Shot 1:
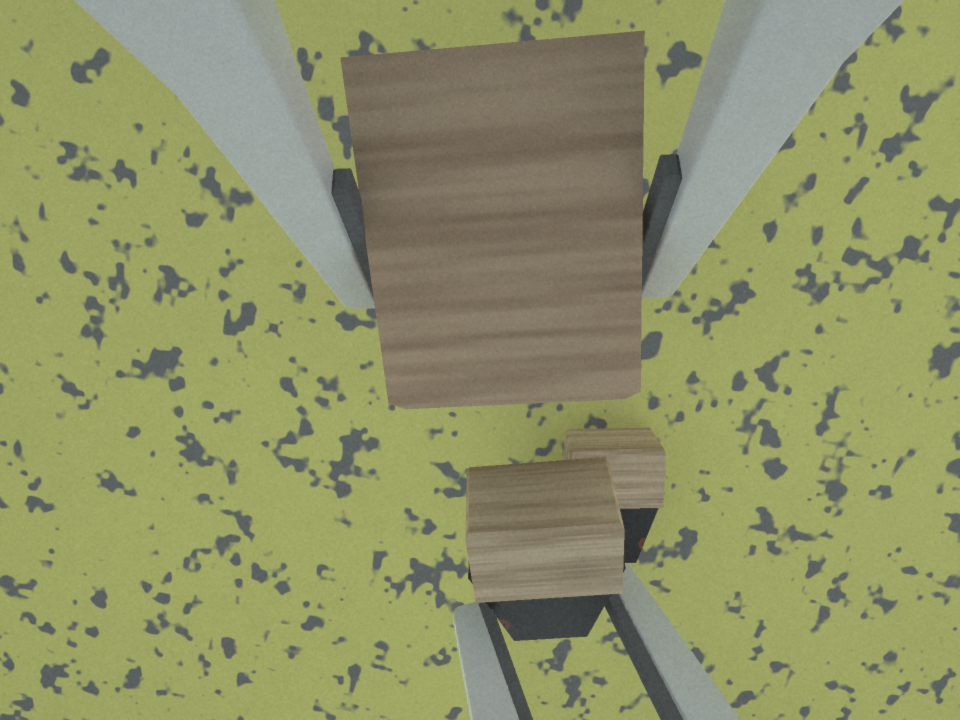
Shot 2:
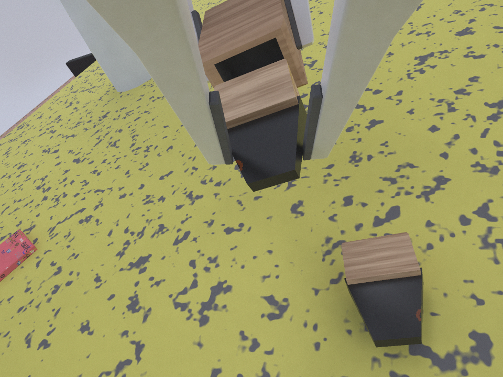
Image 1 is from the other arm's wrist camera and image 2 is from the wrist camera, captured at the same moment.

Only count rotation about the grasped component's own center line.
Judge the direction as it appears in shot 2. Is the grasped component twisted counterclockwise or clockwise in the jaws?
counterclockwise
